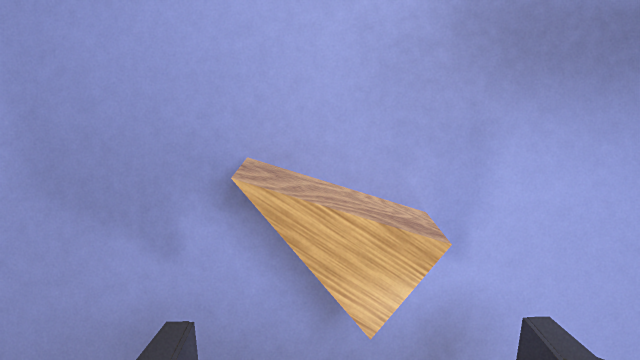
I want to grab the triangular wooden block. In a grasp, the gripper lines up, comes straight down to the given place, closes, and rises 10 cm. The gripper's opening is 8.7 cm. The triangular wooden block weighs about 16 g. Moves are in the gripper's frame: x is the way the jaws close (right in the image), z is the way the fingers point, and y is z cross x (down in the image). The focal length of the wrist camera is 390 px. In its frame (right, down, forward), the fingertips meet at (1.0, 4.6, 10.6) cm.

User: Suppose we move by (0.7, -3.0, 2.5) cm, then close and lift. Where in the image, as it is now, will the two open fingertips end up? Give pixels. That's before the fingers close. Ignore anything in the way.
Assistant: (234, 214) and (511, 211)

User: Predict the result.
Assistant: It's held firmly, and lifts cleanly.

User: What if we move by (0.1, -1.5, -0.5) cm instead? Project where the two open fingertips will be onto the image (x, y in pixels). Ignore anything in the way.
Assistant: (190, 311) and (538, 307)
